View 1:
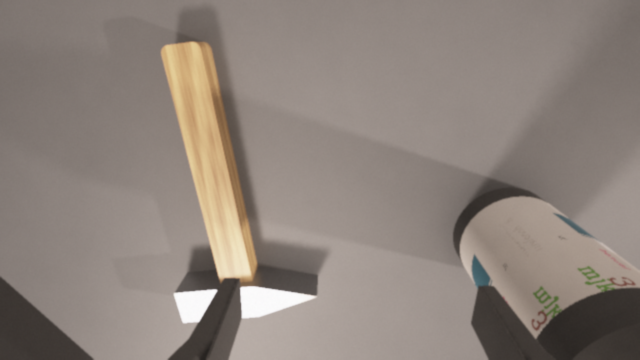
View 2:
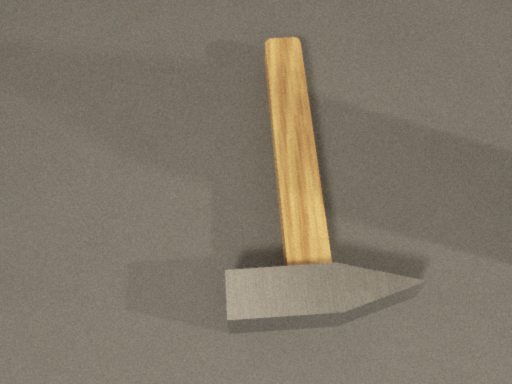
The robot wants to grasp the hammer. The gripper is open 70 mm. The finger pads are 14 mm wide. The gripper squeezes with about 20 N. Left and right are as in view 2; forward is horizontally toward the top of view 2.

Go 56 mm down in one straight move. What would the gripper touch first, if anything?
Nothing
